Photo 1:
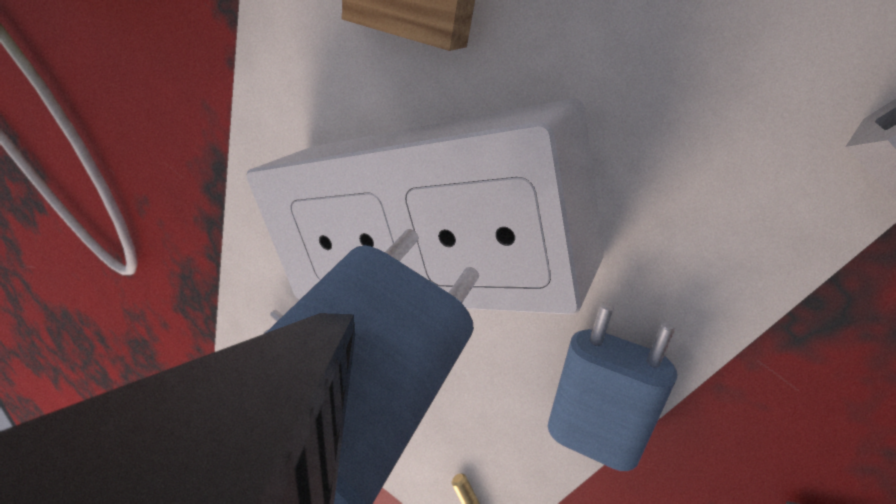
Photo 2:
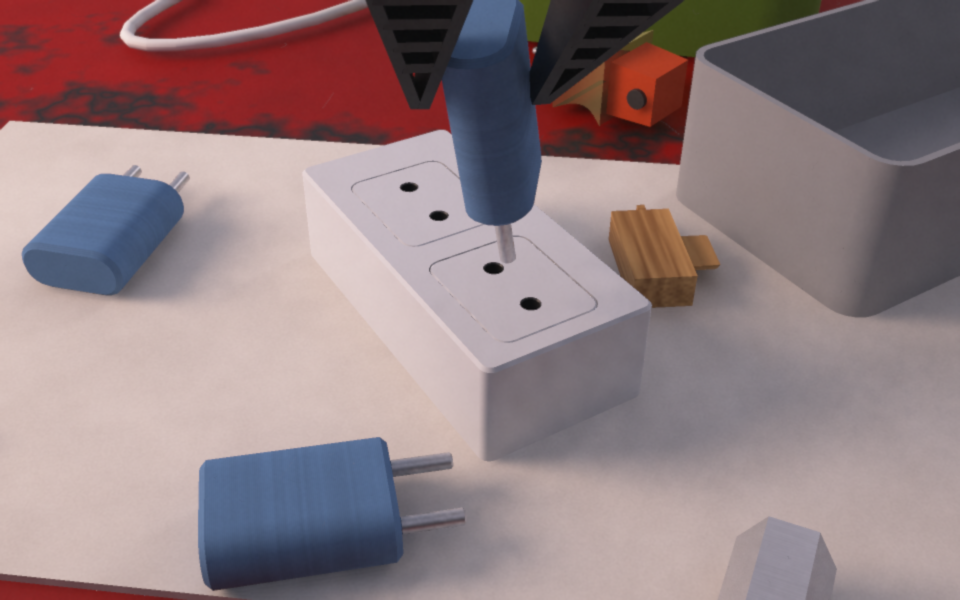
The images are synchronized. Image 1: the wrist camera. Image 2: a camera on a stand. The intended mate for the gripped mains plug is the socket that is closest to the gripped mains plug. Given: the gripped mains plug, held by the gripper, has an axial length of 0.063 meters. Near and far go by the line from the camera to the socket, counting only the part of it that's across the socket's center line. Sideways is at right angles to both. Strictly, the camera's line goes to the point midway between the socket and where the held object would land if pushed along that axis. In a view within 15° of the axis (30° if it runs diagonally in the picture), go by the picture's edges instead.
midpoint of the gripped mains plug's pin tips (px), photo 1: (442, 253)
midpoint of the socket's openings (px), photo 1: (475, 237)
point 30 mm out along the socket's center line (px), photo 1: (422, 289)
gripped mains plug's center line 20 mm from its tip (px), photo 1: (404, 301)
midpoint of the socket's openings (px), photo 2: (511, 285)
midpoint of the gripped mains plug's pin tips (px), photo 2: (512, 237)
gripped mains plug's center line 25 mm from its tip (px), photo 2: (501, 160)
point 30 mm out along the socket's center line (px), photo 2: (514, 193)
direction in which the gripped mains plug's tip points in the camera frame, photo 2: [0.14, 0.75, 0.65]
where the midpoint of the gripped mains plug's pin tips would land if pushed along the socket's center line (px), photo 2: (511, 278)
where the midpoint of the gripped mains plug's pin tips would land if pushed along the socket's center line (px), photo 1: (465, 232)

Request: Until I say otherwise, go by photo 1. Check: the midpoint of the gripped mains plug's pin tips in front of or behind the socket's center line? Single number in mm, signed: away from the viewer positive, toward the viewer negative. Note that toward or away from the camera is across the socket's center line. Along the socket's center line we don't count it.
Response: 1

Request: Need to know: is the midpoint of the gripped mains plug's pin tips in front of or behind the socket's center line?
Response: behind

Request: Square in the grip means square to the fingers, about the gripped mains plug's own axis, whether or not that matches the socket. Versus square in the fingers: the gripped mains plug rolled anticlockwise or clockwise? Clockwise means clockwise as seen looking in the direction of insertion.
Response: clockwise

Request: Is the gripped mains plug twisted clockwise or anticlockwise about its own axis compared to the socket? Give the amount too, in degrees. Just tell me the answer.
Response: clockwise, 40°

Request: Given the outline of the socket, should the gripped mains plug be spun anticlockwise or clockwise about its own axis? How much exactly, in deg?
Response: anticlockwise, 40°

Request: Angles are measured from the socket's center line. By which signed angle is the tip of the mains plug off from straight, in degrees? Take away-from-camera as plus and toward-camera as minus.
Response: -7°

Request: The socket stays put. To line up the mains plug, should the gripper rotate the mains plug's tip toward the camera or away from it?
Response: Rotate the tip 7° away from the camera.

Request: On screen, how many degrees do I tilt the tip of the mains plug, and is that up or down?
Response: 6°, down

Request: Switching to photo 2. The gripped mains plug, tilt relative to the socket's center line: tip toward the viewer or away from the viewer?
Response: away

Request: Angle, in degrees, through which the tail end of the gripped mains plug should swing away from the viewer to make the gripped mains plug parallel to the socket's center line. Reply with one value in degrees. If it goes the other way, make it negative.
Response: 4

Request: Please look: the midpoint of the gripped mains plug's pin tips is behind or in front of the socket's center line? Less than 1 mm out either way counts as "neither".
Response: behind

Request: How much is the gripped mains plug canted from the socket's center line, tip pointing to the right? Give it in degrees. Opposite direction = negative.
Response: 8
